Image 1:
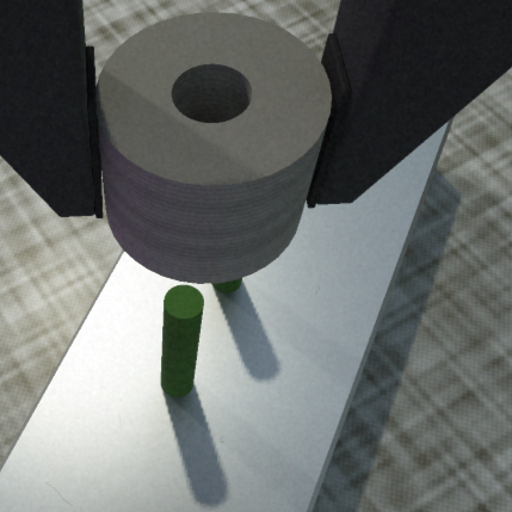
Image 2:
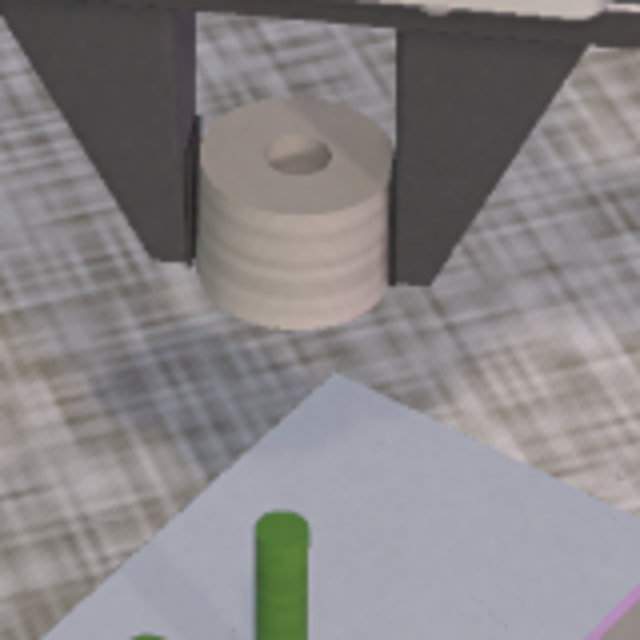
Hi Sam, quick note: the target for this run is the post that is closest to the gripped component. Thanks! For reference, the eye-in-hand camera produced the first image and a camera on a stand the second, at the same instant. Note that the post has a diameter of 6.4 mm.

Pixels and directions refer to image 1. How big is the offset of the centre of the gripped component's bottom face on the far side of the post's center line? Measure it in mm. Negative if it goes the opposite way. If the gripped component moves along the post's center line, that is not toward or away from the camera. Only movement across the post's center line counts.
-7
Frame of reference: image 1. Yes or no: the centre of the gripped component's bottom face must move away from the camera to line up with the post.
Yes
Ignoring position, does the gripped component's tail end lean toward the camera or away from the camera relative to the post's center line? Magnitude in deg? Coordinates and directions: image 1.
Toward, 1 degree
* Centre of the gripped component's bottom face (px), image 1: [202, 202]
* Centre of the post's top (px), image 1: [183, 301]
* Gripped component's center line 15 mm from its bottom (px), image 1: [210, 105]
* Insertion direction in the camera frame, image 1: [0.05, 0.46, 0.88]
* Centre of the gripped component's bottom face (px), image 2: [293, 270]
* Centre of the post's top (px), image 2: [281, 528]
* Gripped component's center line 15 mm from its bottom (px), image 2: [297, 165]
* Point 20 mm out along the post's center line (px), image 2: [283, 398]
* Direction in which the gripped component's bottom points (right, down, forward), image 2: [-0.02, 0.86, 0.51]
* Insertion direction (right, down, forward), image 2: [0.00, 0.85, 0.52]
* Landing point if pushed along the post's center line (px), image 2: [290, 486]
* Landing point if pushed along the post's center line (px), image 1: [188, 341]
